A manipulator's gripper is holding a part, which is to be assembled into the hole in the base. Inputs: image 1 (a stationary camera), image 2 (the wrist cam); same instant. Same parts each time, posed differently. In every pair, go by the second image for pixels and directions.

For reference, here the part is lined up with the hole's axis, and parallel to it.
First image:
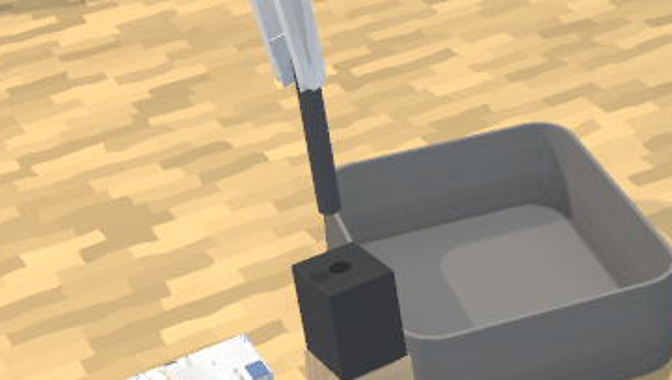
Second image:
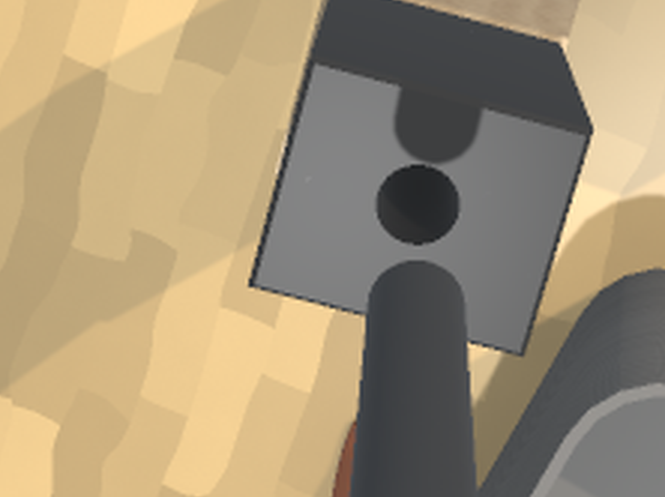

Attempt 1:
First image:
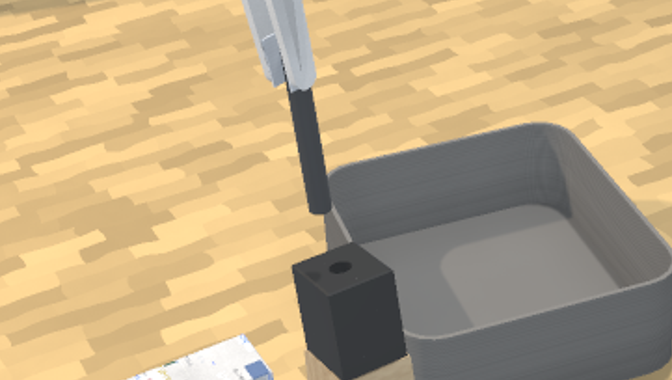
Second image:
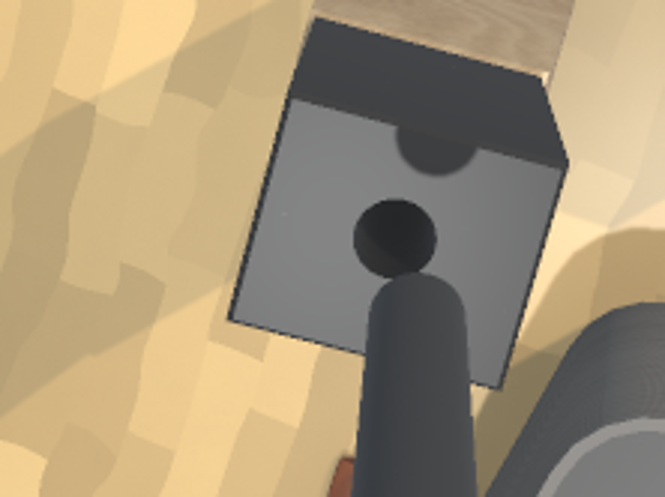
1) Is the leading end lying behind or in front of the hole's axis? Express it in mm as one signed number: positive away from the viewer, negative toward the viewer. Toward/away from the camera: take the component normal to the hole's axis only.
-2.6

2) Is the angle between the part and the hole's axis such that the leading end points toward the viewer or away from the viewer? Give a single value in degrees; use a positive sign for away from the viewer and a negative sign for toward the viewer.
0

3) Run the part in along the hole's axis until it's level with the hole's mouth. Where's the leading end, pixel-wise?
(418, 219)
